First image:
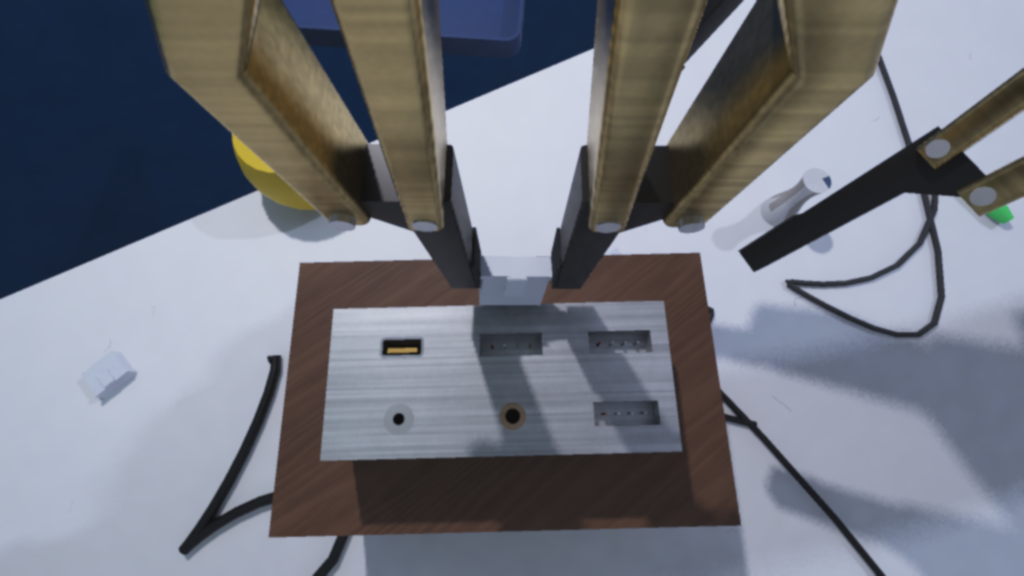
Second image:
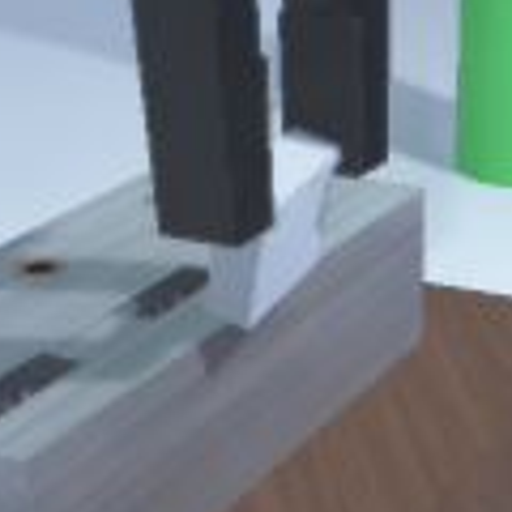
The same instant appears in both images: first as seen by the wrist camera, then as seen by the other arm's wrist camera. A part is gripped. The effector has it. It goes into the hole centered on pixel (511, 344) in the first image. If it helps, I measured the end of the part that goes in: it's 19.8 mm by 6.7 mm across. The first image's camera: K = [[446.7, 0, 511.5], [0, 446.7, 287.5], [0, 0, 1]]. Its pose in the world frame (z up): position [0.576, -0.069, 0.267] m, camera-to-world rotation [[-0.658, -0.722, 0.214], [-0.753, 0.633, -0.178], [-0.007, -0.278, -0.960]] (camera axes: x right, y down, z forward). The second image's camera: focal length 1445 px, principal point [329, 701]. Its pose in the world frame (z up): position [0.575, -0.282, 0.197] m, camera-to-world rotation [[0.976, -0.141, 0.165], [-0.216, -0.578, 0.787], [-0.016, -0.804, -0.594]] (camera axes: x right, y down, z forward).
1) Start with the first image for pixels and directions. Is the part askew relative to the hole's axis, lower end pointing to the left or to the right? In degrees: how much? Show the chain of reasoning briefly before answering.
Lower end at [509, 296]
10 mm back along its center line: [513, 280]
If it were straight, that would be at [509, 288]
The difference has a component of 4.2 px to the right
At about 3.24 px/mm, that's 4.2 / 3.24 = 1.3 mm
Its top leans asin(1.3 / 10) = 7° that way, so its lower end points to the left
Answer: left, 7°
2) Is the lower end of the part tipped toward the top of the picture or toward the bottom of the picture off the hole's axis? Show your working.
Lower end at [509, 296]
10 mm back along its center line: [513, 280]
If it were straight, that would be at [509, 288]
The difference has a component of 8.6 px toward the top of the picture
At about 3.1 px/mm, that's 8.6 / 3.1 = 2.8 mm
Its top leans asin(2.8 / 10) = 16° that way, so its lower end points toward the bottom of the picture
Answer: down
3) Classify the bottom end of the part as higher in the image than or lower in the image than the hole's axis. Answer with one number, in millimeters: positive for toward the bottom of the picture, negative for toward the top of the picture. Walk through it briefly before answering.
Lower end at [509, 296], hole at [511, 344]
Gap along the axis ≈ 3.1 mm
Pushed straight in, it lands at [509, 299]
Its miss has a component of 45.3 px toward the top of the picture
Scale that way ≈ 2.97 px/mm
Offset = 45.3 / 2.97 = 15.3 mm
Answer: -15.3
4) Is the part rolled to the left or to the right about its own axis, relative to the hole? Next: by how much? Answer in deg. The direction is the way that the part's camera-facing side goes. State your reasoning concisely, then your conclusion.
Across its lower end, its midline runs from [479, 296] to [539, 296]
Matched to the hole, that would run from [479, 295] to [539, 297]
So it's rolled about 1° to the right
Answer: right, 1°
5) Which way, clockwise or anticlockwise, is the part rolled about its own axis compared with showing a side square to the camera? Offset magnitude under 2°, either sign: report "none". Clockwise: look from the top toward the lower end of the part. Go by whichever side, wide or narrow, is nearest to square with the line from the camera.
anticlockwise
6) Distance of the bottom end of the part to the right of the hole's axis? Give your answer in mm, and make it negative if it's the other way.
-0.5
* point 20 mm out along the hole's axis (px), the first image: [510, 333]
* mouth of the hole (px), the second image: [168, 291]
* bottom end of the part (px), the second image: [261, 287]
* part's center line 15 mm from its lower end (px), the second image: [277, 189]
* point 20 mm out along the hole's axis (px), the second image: [156, 146]
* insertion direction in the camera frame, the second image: [0.02, 0.80, 0.59]
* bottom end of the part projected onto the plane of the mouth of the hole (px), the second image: [262, 308]
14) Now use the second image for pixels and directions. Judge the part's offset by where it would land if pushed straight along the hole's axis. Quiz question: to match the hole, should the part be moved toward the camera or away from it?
Away from it
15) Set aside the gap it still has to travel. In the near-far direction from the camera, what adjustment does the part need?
Move it farther from the camera.
